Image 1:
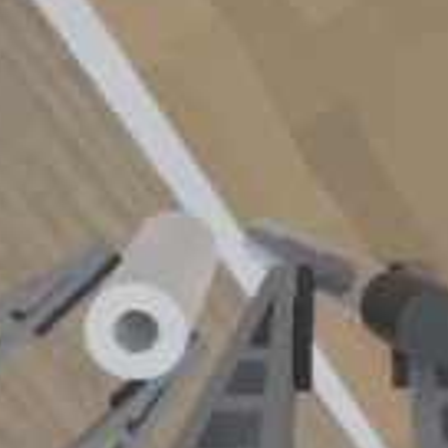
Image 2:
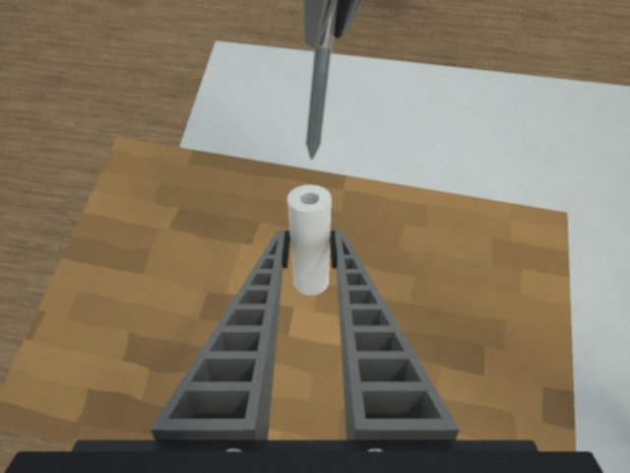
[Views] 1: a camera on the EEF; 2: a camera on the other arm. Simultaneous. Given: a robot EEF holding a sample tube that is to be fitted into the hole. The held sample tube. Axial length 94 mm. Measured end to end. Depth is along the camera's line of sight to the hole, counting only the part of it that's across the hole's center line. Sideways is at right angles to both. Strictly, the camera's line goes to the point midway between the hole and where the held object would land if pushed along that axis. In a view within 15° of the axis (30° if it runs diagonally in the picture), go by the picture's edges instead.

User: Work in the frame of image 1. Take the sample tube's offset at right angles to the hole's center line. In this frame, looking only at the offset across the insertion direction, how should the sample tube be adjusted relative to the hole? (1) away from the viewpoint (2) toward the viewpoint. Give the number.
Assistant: 1
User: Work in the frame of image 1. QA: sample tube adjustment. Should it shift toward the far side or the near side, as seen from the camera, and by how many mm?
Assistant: Far side, 28.2 mm
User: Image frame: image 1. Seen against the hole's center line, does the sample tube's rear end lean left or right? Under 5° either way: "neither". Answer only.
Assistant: Right
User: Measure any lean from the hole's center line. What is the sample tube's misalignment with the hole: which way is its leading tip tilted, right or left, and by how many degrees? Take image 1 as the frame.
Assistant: Left, 14 degrees
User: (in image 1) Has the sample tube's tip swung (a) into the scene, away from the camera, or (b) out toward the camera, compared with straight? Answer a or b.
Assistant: a
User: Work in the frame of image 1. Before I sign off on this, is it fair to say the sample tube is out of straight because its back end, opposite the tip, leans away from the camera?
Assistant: No
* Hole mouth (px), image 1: (136, 331)
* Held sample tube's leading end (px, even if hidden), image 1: (255, 234)
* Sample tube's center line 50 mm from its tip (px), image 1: (330, 273)
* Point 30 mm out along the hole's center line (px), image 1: (107, 388)
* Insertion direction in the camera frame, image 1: [-0.01, -0.28, 0.96]
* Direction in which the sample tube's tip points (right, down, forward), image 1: [-0.32, -0.15, 0.94]
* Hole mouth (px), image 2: (309, 197)
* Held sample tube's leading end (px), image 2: (311, 159)
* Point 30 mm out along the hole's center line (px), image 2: (308, 139)
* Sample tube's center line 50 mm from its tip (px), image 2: (322, 53)
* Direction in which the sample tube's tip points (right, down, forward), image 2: [-0.11, 0.90, 0.43]
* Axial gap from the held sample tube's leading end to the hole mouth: 1.0 mm
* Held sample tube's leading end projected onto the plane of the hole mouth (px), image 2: (311, 160)
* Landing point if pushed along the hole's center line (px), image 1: (255, 233)
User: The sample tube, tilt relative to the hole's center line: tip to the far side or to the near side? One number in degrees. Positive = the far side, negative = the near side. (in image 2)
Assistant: -18
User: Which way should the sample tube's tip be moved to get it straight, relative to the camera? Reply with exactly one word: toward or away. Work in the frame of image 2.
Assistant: away
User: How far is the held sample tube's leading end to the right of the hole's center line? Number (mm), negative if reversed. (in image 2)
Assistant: 1.5
